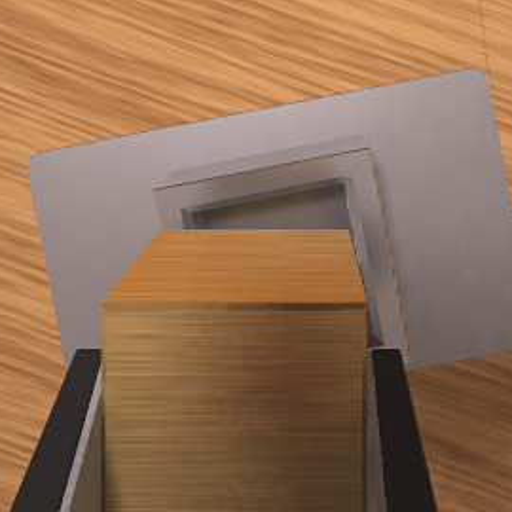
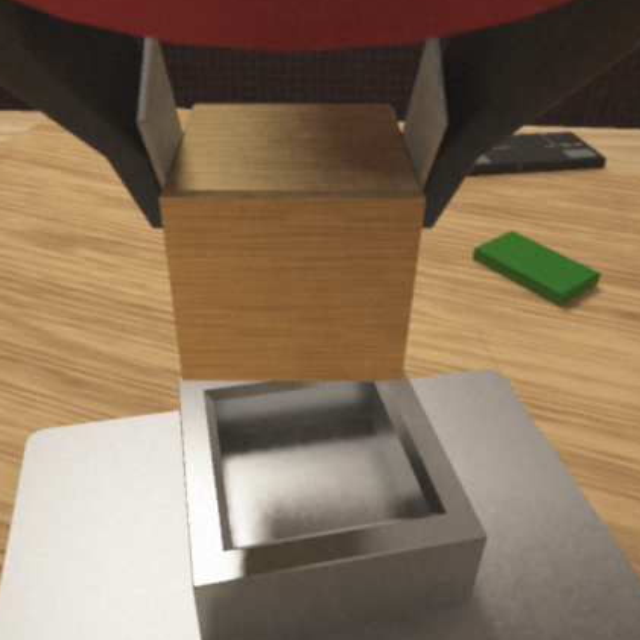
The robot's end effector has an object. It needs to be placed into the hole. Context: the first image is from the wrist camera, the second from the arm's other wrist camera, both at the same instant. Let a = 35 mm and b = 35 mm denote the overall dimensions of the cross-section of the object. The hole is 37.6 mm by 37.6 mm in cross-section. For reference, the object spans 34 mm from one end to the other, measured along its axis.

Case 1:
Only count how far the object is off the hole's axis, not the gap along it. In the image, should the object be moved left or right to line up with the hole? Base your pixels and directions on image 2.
Right
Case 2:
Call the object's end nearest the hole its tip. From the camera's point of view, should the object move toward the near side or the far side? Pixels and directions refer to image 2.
Toward the near side.
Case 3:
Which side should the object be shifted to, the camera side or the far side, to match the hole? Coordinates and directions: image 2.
The camera side, 3 mm.
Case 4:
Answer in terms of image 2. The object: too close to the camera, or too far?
Too far
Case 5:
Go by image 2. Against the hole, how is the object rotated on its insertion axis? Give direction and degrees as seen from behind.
Clockwise 11°
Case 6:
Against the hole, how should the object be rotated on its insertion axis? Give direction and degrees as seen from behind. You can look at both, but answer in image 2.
Anticlockwise 11°
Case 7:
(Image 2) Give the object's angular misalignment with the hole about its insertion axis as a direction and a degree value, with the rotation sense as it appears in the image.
clockwise 11 deg
